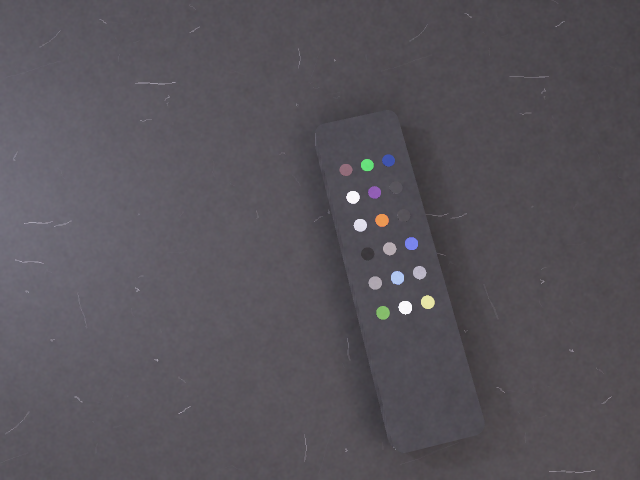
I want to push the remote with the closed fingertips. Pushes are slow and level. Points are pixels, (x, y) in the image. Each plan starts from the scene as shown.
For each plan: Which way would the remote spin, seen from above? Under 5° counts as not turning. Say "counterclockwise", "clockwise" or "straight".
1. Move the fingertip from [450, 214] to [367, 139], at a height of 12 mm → counterclockwise
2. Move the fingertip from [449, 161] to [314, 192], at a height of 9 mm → counterclockwise
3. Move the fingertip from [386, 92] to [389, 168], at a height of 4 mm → straight
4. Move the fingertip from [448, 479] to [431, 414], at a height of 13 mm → straight
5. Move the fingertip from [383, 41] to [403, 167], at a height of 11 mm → straight
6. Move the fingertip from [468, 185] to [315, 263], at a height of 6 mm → counterclockwise
